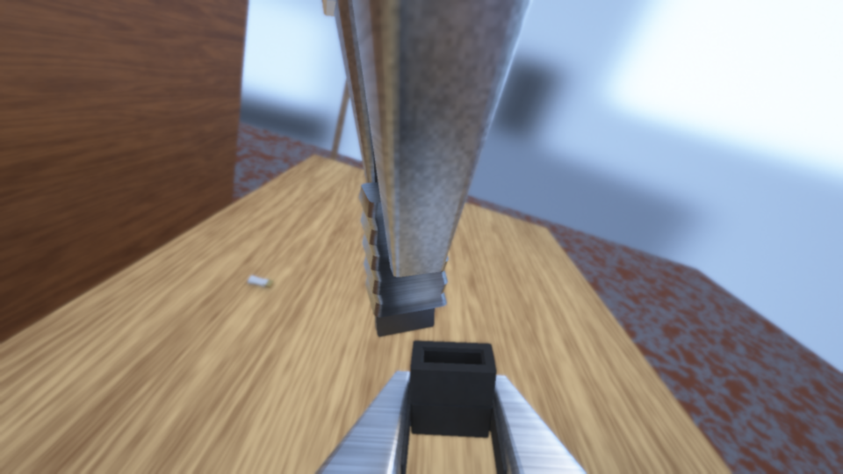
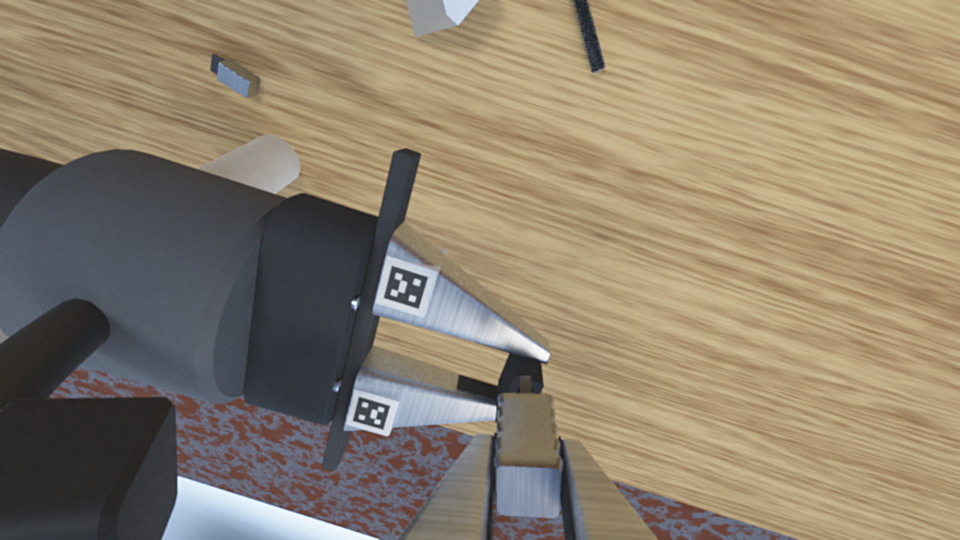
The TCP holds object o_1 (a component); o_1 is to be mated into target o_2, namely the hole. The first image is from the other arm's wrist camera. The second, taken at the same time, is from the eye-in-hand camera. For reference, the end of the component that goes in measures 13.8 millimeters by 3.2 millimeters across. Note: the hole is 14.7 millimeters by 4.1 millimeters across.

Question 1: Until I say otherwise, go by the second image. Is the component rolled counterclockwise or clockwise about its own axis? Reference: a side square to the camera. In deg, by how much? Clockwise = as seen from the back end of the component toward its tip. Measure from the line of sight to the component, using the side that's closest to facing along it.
2° clockwise
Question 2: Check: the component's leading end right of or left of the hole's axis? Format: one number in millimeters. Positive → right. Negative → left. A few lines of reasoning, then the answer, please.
Tip at x=524, y=394, hole at x=518, y=404
Gap along the axis ≈ 9.9 mm
Pushed straight in, it lands at x=524, y=374
Its miss has a component of 6.1 px right
Scale that way ≈ 3.02 px/mm
Offset = 6.1 / 3.02 = 2.0 mm
So: 2.0
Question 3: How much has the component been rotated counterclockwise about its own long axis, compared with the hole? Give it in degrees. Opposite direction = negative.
20
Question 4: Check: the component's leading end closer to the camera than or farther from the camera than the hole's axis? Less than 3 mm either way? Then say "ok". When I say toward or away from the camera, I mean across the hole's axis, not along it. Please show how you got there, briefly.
The second image: tip at x=524, y=394, hole at x=518, y=404
The first image: tip at x=404, y=328, hole at x=452, y=355
Let g be the gap along the axis, d the offset away from the second image's camera, and s the offset to the right in the second image
s ≈ 2.0 mm
In the second image it looks -2.9 mm out along the axis: 0.63 g + 0.78 d - 0.01 s = -2.9
In the first image it looks -11.6 mm across the axis (right is positive): 0.91 d - 0.42 s = -11.6
Solving: g = 10.1 mm, d = -11.8 mm
So: closer
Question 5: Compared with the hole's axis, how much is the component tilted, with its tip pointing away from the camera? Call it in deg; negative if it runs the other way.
0
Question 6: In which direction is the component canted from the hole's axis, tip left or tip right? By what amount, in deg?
0°
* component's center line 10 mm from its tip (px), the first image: x=404, y=292
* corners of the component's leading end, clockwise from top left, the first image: x=376, y=329, x=429, y=319, x=433, y=327, x=378, y=337
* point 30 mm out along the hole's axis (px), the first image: x=458, y=249
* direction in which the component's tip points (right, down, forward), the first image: [0.00, 0.92, 0.40]
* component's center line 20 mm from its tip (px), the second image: x=526, y=444
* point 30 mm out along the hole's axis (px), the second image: x=519, y=479
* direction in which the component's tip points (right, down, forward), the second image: [0.09, -0.34, 0.93]
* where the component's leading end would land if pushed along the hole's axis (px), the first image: x=405, y=360
